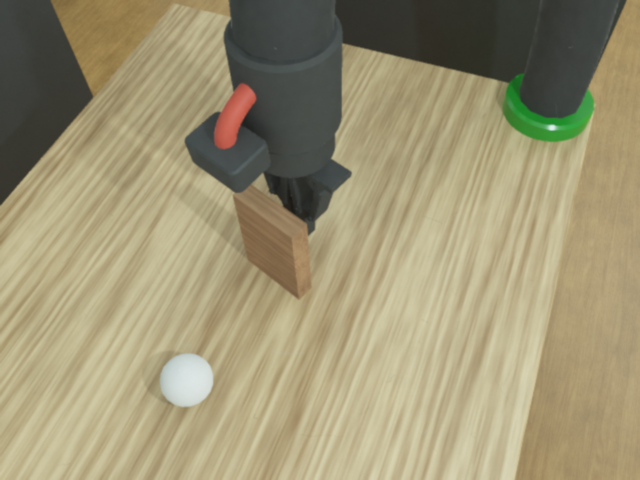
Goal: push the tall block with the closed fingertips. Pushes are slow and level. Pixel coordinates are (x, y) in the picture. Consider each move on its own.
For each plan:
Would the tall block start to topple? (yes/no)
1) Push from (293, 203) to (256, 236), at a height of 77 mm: yes
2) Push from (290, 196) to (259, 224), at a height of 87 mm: yes
